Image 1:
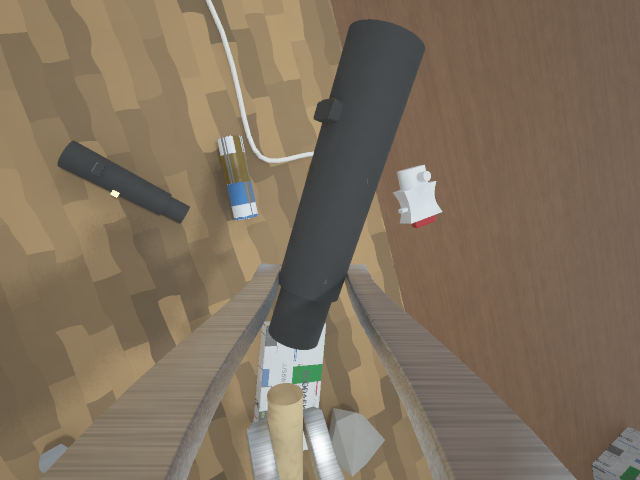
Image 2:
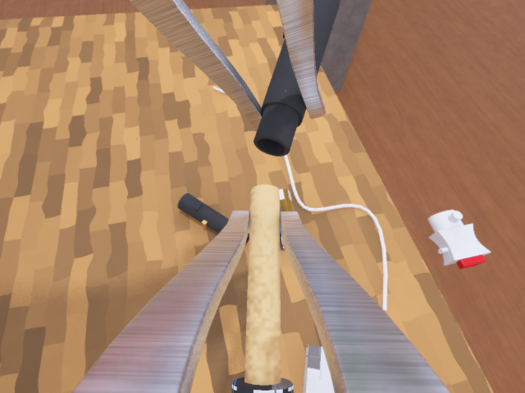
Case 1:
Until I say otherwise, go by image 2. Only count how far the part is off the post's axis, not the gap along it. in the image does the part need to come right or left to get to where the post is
left

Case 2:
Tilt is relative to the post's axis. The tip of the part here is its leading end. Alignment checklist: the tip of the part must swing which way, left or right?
right

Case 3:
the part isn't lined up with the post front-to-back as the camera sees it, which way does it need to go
back, away from the camera

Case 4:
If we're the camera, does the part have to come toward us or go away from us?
away from us

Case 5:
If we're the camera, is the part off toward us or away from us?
toward us

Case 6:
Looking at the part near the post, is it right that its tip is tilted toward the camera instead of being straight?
No

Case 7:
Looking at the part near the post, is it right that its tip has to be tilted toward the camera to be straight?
Yes

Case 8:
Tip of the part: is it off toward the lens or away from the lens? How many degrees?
Away from the lens, 4°
